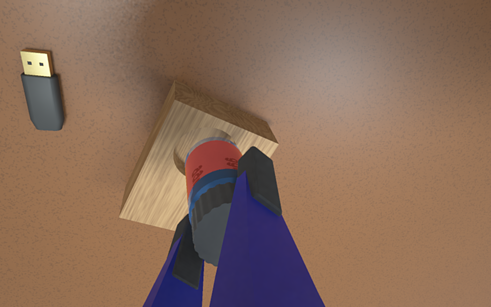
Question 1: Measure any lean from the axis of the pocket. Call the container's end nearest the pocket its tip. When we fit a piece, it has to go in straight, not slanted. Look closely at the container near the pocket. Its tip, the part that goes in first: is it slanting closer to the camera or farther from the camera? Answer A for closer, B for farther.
B
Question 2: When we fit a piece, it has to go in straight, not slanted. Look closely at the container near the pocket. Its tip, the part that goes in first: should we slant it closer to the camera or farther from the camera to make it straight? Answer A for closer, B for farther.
A
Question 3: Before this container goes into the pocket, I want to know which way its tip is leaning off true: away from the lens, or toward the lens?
Away from the lens
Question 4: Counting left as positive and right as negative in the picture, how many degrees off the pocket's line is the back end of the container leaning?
-2°
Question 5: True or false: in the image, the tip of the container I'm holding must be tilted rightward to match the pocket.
True
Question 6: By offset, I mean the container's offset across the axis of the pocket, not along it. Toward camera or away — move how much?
12.8 mm away from the camera.
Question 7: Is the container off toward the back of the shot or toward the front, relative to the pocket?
Toward the front
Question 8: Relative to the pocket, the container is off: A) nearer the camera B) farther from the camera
A
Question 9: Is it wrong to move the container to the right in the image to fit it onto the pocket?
Yes
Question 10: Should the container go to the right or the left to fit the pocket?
It should go to the left.
